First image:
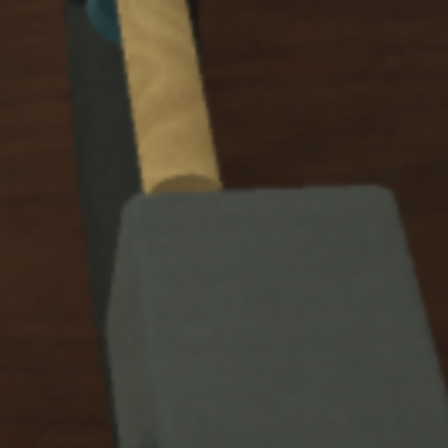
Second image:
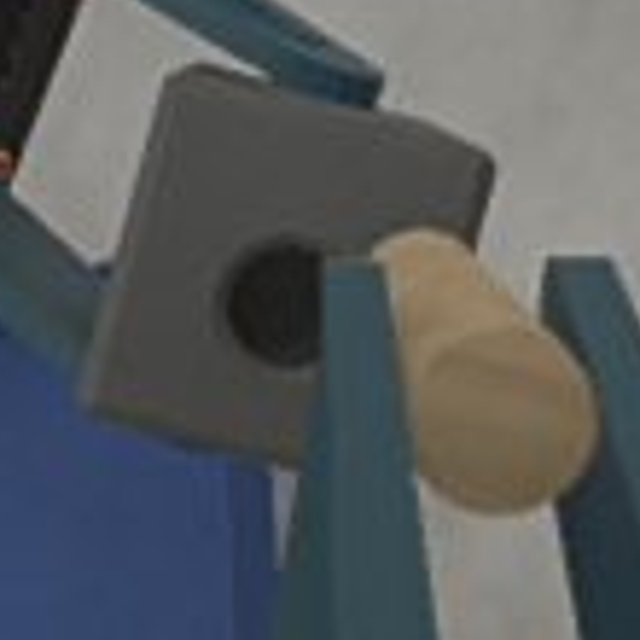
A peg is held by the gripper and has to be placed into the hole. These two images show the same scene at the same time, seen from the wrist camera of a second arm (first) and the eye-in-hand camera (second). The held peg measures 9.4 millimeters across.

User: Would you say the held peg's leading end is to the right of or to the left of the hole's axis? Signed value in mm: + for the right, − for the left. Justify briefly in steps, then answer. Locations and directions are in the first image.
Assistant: Leading end at (183, 197), hole at (254, 258)
Gap along the axis ≈ 14.9 mm
Pushed straight in, it lands at (200, 299)
Its miss has a component of 60.2 px to the left
Scale that way ≈ 8.71 px/mm
Offset = 60.2 / 8.71 = 6.9 mm
Answer: -6.9

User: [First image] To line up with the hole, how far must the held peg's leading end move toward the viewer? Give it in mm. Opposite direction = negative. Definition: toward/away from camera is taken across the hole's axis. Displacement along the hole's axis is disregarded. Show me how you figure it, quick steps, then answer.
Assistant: Leading end at (183, 197), hole at (254, 258)
Gap along the axis ≈ 14.9 mm
Pushed straight in, it lands at (200, 299)
Its miss has a component of 31.2 px away from the viewer
Scale that way ≈ 4.6 px/mm
Offset = 31.2 / 4.6 = 6.8 mm
Answer: 6.8
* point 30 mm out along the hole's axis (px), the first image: (215, 60)
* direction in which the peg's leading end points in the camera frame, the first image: [0.13, 0.80, -0.59]
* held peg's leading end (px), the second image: (421, 294)
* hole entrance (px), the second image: (290, 309)
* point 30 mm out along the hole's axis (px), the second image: (296, 361)
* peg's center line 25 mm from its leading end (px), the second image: (448, 339)
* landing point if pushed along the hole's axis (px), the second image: (408, 274)
